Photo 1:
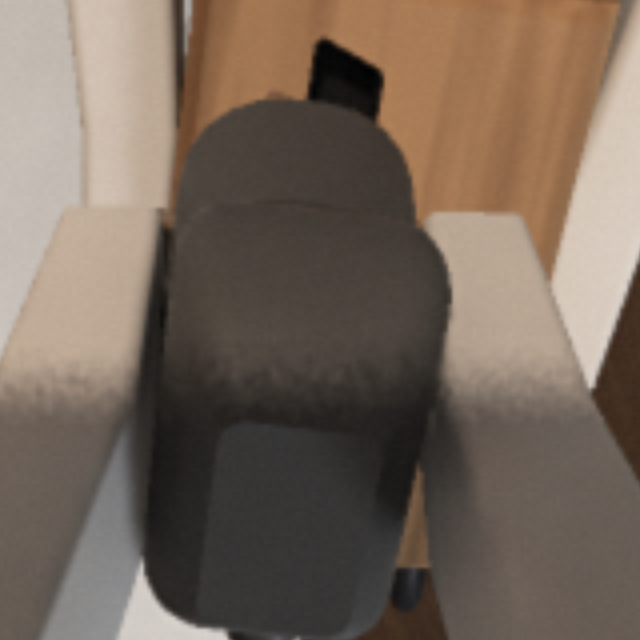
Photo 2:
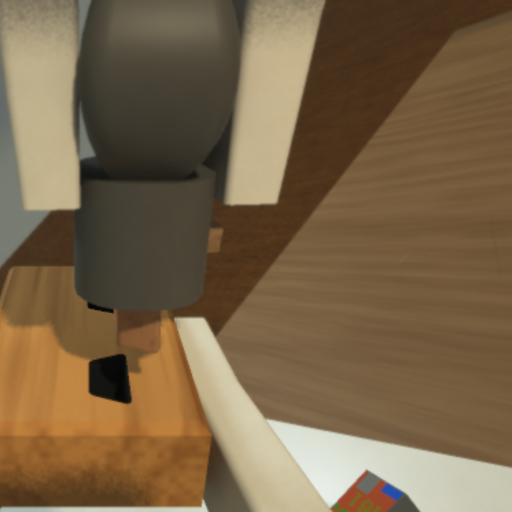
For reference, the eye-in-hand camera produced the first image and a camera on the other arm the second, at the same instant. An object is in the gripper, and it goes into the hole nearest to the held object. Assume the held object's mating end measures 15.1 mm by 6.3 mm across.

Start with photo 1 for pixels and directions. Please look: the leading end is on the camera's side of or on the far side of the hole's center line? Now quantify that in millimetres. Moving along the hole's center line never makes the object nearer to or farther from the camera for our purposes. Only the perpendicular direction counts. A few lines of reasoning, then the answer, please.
Photo 1: leading end at (293, 168), hole at (340, 120)
Photo 2: leading end at (134, 331), hole at (108, 377)
Let g be the gap along the axis, d the offset away from photo 1's camera, and s the offset to the right in photo 1
s ≈ -4.3 mm
In photo 1 it looks 4.0 mm out along the axis: 0.42 g + 0.91 d + 0.03 s = 4.0
In photo 2 it looks 7.5 mm out along the axis: 0.84 g + 0.52 d - 0.11 s = 7.5
Solving: g = 7.8 mm, d = 0.9 mm
So: Far side, 0.9 mm
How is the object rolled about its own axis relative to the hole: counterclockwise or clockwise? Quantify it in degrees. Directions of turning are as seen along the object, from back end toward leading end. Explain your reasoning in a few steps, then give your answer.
Across its leading end, its midline runs from (259, 164) to (327, 172)
Matched to the hole, that would run from (259, 164) to (327, 172)
So it's rolled about 0°
So: 0°
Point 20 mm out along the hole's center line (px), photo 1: (345, 223)
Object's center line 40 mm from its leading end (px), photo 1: (288, 438)
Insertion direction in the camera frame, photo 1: [0.04, -0.51, 0.86]
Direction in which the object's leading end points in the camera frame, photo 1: [0.04, -0.51, 0.86]
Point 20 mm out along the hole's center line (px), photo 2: (111, 263)
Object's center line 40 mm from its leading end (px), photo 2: (148, 53)
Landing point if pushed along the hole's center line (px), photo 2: (132, 371)
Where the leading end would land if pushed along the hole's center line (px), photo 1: (293, 131)
